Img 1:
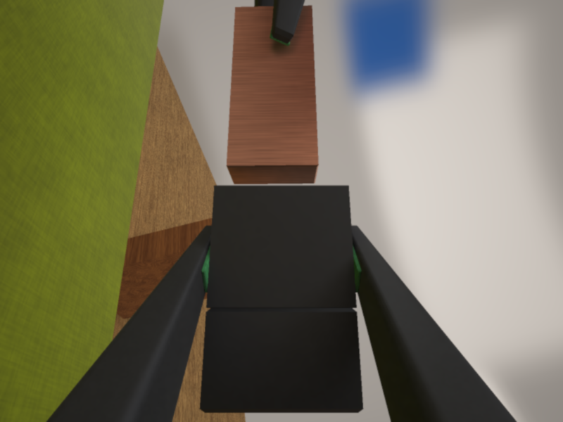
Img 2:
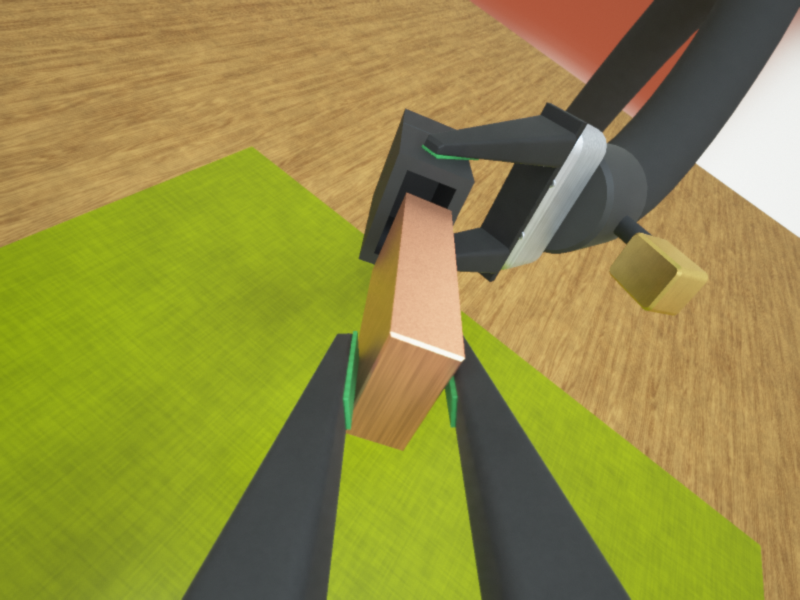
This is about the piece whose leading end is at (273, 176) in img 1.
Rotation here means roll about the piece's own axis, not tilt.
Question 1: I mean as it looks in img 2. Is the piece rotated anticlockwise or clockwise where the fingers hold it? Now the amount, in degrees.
23 degrees clockwise
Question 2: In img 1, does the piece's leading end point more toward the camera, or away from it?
toward
